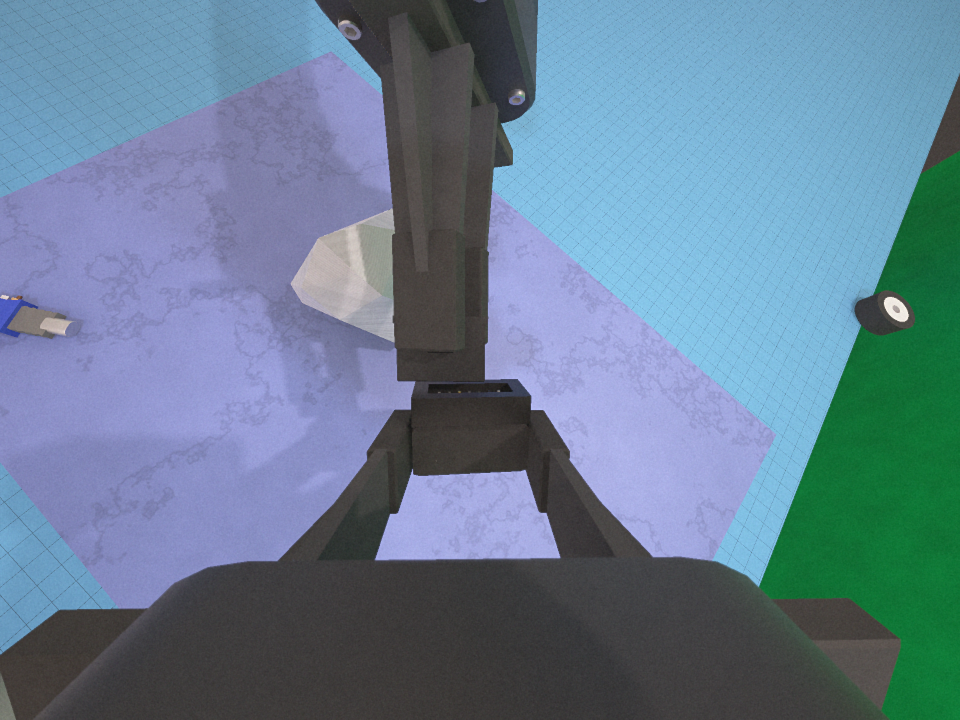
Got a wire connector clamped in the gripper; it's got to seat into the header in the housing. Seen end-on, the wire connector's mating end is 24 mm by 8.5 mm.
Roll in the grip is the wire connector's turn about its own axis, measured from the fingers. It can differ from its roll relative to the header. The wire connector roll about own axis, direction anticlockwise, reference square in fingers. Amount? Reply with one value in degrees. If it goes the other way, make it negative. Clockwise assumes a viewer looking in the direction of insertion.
19

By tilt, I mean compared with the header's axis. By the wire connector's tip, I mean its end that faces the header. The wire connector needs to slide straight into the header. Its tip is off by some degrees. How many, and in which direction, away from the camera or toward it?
5 degrees, toward the camera.

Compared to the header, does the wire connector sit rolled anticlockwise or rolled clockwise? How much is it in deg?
6° clockwise

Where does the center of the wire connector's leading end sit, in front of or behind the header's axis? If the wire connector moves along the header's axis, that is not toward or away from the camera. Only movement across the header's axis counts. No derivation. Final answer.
In front
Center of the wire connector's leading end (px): x=442, y=379
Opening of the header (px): x=469, y=387
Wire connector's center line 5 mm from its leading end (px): x=442, y=361
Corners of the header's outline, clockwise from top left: x=428, y=384, x=507, y=382, x=513, y=391, x=427, y=393
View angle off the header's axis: 73°
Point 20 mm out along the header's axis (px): x=470, y=320
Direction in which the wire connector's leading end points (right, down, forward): [-0.01, 0.99, 0.12]
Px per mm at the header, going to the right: 3.4
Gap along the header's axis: 3.4 mm
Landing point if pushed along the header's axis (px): x=442, y=390
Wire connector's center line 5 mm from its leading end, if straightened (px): x=442, y=362
